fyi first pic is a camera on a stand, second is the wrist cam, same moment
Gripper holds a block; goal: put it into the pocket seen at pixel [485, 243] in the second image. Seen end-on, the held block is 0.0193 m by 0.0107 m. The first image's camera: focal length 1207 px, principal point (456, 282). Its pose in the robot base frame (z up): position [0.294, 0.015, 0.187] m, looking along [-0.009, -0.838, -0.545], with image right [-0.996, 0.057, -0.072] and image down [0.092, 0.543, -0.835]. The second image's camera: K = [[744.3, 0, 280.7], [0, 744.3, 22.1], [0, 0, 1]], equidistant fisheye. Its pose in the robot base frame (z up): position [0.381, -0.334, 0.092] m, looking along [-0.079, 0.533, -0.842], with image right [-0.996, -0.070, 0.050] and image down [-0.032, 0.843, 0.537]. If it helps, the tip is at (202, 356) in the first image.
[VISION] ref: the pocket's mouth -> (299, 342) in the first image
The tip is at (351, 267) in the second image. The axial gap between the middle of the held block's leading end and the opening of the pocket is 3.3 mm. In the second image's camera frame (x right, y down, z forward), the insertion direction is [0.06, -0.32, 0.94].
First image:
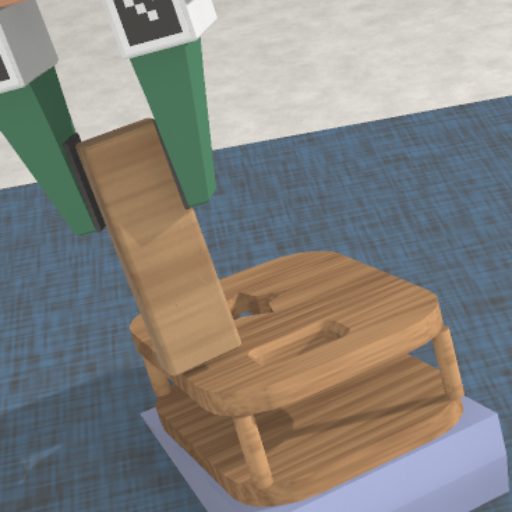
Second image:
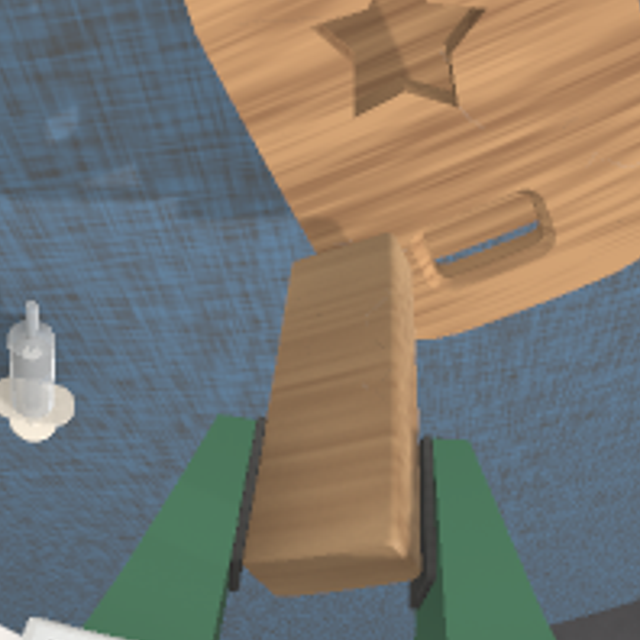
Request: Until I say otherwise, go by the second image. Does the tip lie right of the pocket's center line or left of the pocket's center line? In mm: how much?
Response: left, 24 mm

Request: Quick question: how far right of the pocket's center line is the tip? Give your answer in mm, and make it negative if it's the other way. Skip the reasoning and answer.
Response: -24

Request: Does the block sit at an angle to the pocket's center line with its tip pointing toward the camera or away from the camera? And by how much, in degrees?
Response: toward, 0.8 degrees

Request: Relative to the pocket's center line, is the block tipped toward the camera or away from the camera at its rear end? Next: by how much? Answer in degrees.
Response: away, 0.8 degrees

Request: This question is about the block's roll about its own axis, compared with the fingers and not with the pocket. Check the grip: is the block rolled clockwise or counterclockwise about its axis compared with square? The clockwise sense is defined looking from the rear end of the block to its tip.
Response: counterclockwise

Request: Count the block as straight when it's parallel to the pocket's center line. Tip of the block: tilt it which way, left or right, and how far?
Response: 2.9° to the left

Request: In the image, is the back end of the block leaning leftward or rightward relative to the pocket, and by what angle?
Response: Leftward, 2.9°

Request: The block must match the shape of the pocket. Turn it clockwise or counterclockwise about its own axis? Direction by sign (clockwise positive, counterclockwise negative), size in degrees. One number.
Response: -0.6
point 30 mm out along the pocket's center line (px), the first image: (268, 232)
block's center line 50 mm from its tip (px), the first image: (132, 171)
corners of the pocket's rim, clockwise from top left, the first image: (252, 351), (325, 321), (346, 332), (270, 364)
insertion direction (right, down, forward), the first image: [0.21, 0.92, 0.34]
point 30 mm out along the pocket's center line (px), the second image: (517, 359)
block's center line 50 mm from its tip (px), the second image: (336, 508)
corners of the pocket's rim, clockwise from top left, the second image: (418, 238), (531, 194), (549, 246), (441, 287)
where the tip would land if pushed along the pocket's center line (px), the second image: (351, 256)
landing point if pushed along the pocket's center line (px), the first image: (205, 368)

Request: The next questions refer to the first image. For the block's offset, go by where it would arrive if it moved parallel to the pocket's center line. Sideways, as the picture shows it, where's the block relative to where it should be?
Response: Too far left

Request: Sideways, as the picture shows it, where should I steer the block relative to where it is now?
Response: Further right
